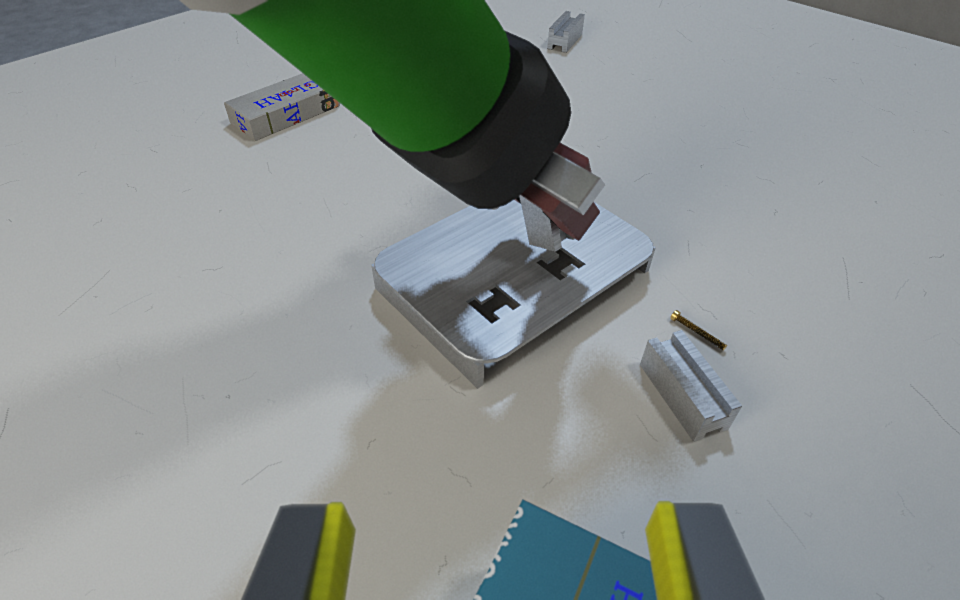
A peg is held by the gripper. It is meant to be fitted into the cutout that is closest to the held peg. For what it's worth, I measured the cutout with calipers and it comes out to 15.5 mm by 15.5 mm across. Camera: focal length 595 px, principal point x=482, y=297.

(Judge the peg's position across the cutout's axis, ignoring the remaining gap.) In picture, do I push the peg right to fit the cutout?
Yes

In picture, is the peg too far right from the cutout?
No

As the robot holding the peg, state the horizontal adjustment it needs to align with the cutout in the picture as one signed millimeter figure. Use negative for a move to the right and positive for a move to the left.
-3.5 mm

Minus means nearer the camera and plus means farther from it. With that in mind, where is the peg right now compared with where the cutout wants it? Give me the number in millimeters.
+2.9 mm

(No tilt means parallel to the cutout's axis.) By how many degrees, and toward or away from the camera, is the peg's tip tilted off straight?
13.8 degrees, toward the camera.

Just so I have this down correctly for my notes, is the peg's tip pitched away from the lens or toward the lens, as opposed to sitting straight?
Toward

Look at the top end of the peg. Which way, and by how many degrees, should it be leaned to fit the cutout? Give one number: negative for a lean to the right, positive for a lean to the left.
-16.0°

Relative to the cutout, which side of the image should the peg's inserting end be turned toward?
Left
